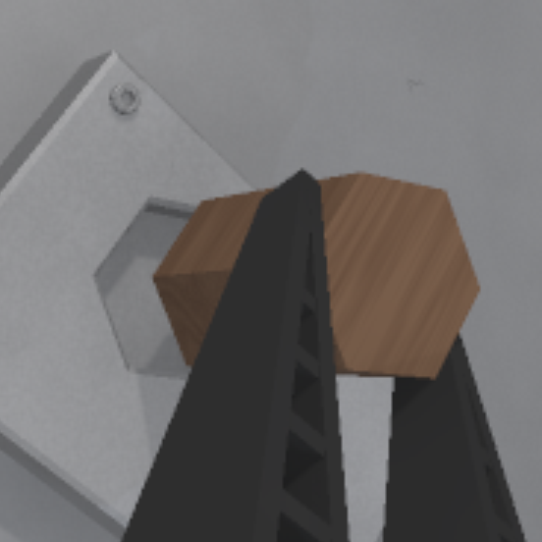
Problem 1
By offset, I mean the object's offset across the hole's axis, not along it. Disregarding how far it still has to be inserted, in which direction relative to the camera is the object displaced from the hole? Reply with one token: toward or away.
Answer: away
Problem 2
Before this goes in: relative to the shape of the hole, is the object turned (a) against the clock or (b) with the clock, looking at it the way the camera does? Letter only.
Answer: a
